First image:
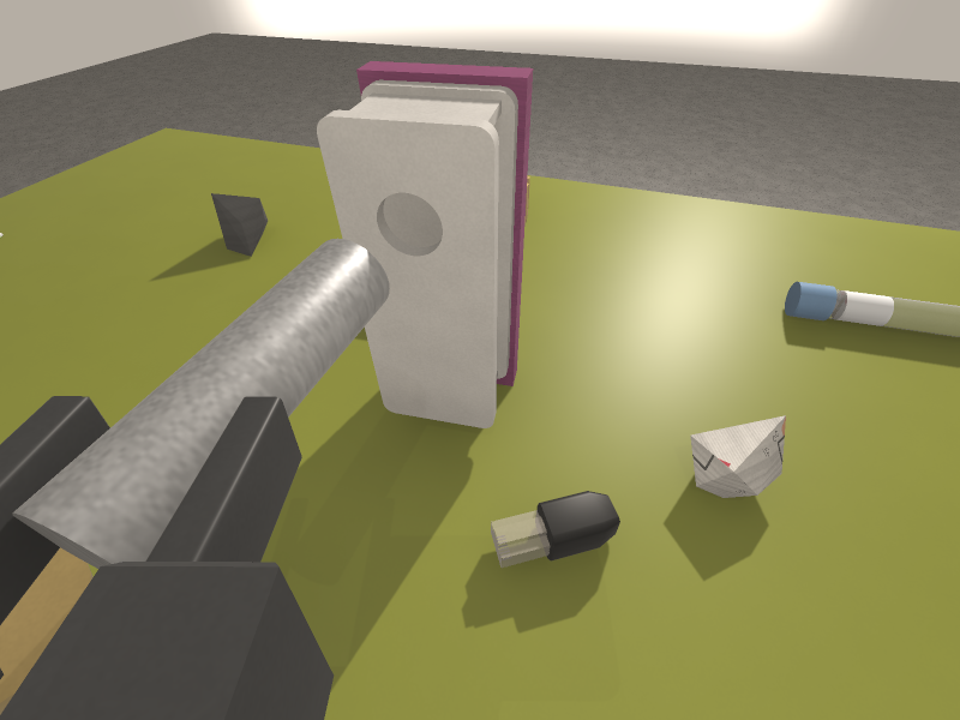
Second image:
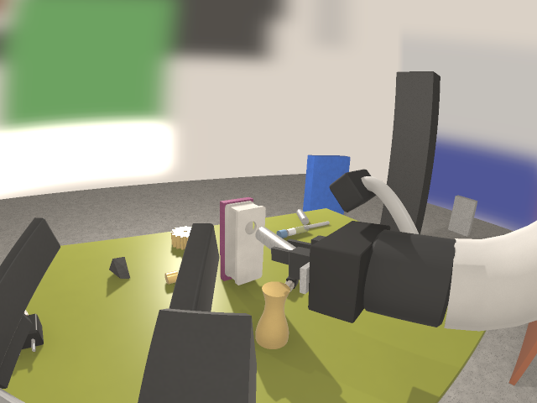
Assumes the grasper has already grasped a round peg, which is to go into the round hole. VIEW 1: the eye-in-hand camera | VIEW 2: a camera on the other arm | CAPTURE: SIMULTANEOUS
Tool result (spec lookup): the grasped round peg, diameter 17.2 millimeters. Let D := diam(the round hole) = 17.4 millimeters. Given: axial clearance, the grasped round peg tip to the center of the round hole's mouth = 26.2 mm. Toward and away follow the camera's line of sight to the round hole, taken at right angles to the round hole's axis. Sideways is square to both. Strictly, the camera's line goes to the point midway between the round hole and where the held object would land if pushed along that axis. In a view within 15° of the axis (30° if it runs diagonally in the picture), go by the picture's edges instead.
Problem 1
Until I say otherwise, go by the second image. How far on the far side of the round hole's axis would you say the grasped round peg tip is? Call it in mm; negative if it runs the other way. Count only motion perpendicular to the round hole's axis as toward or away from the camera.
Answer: -3.9
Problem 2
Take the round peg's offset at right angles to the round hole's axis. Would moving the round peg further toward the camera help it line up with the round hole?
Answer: No
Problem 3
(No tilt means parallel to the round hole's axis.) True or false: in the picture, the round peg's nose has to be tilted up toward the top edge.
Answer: False
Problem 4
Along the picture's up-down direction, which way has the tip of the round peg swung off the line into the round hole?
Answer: Upward
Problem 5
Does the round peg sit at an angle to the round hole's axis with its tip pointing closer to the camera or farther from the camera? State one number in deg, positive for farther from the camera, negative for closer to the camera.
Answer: 6
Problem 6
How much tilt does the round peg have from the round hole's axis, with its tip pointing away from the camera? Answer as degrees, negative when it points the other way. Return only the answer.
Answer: 6
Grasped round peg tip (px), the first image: (353,275)
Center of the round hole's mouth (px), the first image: (409,225)
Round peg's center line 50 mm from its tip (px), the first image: (165,467)
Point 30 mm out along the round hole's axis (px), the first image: (362,295)
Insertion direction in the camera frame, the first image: [0.22, -0.68, 0.70]
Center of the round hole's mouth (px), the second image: (250,227)
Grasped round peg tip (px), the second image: (261,233)
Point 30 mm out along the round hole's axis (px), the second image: (266,236)
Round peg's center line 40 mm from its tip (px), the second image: (281,247)
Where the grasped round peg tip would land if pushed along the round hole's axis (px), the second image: (248,226)
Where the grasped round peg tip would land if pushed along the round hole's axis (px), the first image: (396,216)
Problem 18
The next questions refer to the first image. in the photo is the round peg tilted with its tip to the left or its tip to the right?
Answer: right
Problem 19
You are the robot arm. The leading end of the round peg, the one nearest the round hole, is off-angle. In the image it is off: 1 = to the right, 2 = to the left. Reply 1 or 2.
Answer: 1
